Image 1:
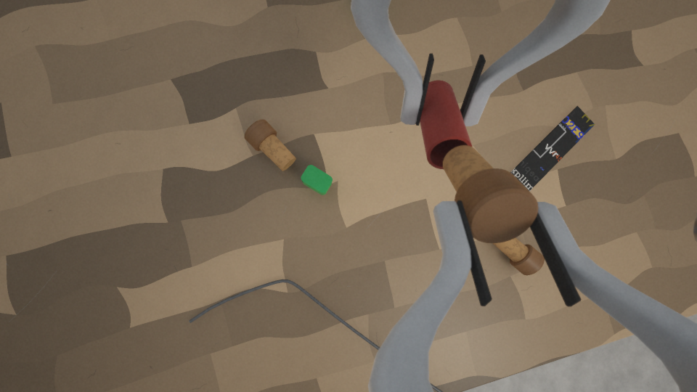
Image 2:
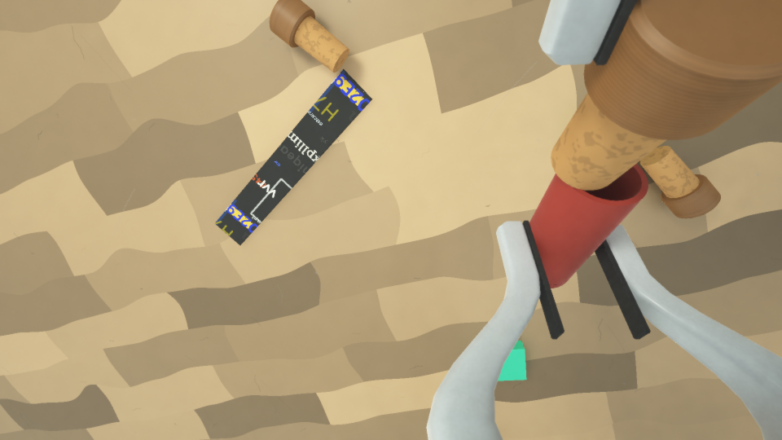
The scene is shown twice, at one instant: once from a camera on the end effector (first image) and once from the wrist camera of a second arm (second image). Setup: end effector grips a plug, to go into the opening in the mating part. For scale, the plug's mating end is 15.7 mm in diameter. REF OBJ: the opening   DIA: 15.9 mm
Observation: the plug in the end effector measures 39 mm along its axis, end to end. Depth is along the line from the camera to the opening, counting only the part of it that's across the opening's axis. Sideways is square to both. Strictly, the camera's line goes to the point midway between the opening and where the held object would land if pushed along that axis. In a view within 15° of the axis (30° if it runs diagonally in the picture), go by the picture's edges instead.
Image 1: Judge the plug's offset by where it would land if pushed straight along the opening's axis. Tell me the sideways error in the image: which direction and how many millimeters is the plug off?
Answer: Right, 3.4 mm

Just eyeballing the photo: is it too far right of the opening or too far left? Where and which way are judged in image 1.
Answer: It's too far right.

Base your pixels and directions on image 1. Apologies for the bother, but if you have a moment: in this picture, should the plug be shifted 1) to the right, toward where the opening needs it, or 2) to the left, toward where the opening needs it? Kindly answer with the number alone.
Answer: 2

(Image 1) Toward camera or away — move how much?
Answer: 3.8 mm toward the camera.

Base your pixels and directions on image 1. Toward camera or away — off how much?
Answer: 3.8 mm away from the camera.

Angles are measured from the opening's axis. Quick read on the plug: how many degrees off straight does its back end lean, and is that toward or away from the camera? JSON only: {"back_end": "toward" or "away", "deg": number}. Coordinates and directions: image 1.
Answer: {"back_end": "toward", "deg": 13.3}

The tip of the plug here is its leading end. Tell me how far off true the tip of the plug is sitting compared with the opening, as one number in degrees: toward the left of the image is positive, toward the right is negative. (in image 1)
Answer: 10.7°
